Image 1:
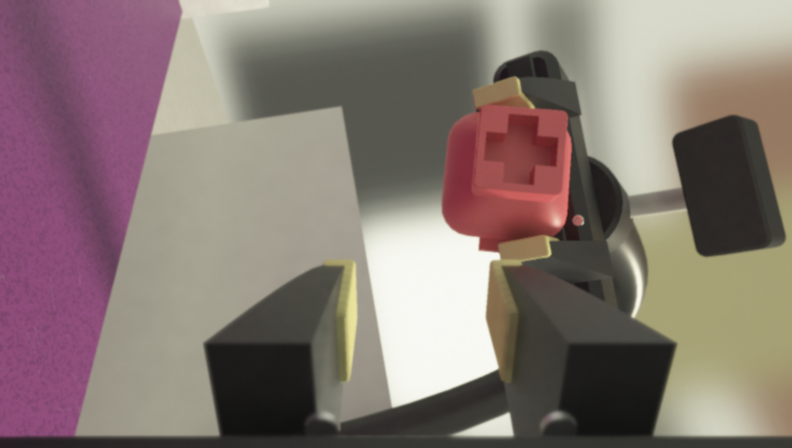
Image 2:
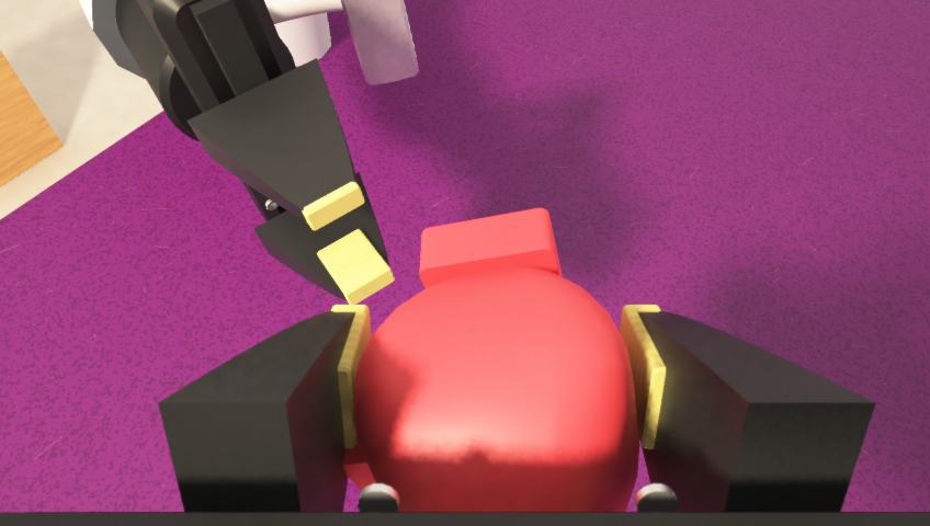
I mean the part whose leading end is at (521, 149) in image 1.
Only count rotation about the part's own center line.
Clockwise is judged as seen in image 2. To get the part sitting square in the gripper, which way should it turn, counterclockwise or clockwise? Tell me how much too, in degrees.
clockwise, 14°
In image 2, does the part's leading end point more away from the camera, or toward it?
away
